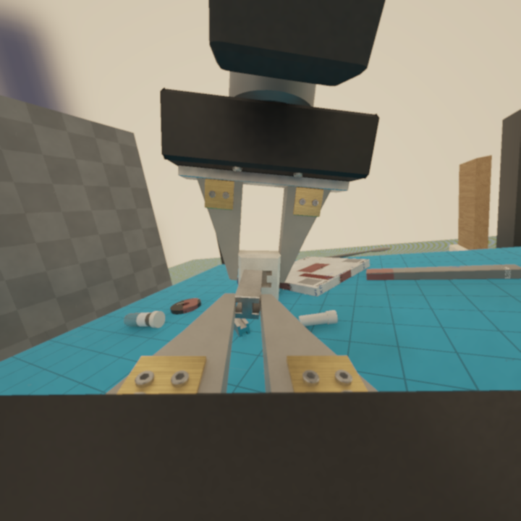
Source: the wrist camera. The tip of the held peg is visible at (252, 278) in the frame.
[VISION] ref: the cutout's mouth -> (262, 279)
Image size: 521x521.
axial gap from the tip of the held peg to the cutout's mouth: 4.9 mm
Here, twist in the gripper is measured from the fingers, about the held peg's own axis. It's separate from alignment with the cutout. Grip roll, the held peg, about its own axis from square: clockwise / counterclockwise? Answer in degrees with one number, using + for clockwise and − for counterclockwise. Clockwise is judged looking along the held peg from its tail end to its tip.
0.1
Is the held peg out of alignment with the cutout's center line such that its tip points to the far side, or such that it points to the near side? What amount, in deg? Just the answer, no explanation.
1.4° to the near side
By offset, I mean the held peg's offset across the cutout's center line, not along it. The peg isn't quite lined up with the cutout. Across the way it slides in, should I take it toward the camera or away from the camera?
away
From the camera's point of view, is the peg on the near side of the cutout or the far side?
The near side.
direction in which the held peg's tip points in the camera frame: [0.04, -0.28, 0.96]
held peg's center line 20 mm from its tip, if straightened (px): (254, 290)
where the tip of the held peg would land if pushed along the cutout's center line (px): (252, 276)
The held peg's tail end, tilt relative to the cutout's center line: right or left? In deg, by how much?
6.3° left
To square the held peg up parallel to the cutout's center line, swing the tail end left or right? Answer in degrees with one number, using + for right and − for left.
6.3
